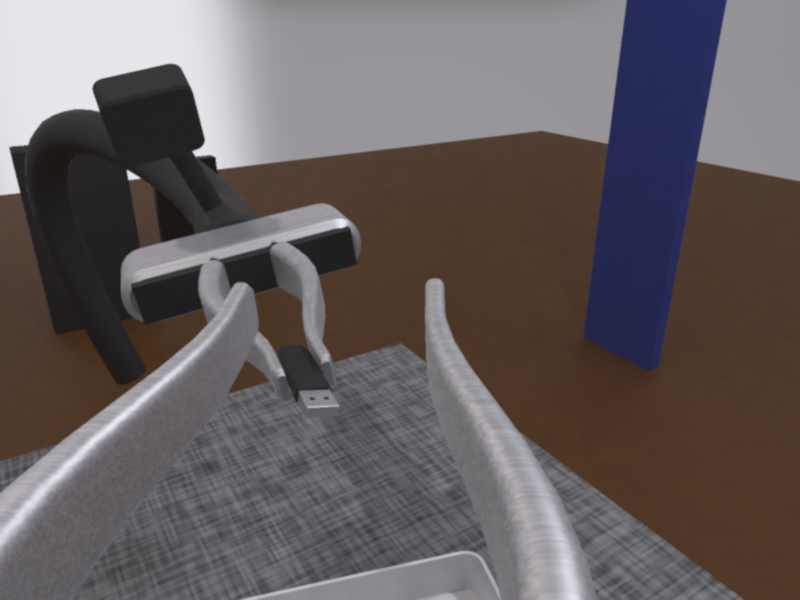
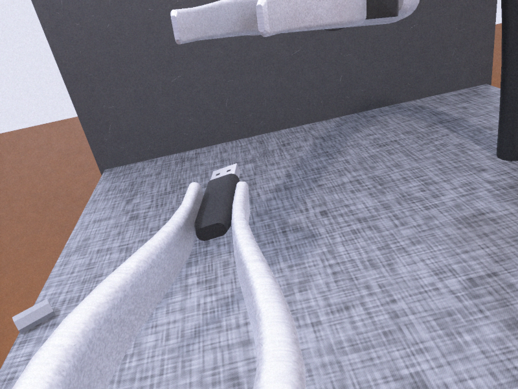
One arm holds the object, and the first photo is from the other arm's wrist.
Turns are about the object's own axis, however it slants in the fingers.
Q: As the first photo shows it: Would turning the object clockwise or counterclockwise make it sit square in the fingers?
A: counterclockwise

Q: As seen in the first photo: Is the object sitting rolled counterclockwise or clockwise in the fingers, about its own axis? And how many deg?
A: 19.1° clockwise

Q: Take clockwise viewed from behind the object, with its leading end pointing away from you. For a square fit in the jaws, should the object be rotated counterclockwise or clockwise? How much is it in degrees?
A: 19.1° clockwise

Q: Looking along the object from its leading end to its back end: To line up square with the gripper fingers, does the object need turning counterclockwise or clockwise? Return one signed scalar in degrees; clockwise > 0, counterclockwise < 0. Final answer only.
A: -19.1
